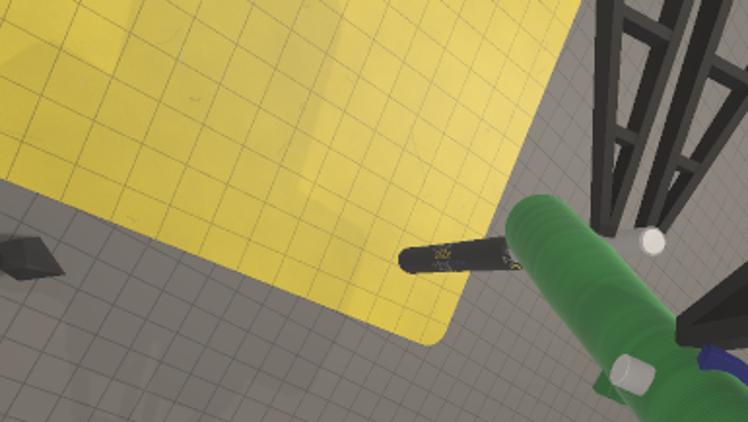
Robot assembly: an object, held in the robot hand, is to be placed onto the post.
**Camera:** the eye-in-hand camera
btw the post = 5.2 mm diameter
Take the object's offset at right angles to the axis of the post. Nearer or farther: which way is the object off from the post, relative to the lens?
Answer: Nearer
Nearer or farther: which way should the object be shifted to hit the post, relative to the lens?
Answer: Farther
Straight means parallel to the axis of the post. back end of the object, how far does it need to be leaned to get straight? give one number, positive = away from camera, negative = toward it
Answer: +9°
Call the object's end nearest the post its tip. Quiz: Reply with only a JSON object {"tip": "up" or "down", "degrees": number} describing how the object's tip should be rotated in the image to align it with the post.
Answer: {"tip": "down", "degrees": 18}
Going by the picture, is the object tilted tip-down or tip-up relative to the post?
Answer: tip-up
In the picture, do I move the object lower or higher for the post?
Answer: Move it lower in the picture.
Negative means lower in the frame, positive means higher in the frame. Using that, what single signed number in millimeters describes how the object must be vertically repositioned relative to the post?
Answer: -3.6 mm
